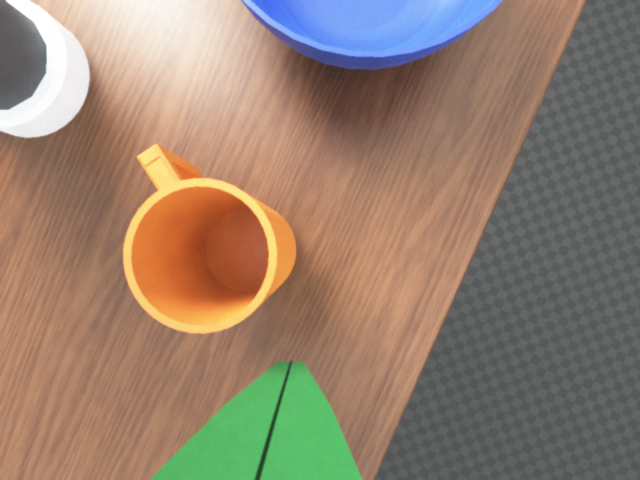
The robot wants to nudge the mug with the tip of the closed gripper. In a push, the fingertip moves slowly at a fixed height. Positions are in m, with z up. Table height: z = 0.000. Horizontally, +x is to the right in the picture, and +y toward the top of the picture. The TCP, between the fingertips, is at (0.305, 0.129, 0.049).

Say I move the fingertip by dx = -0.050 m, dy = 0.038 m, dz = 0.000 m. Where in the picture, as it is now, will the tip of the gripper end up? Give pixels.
(199, 299)

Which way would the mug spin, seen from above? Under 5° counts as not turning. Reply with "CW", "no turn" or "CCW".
CW

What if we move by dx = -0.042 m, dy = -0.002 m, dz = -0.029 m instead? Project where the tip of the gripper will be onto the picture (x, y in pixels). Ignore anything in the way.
(233, 350)

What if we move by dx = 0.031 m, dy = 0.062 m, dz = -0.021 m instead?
(345, 252)
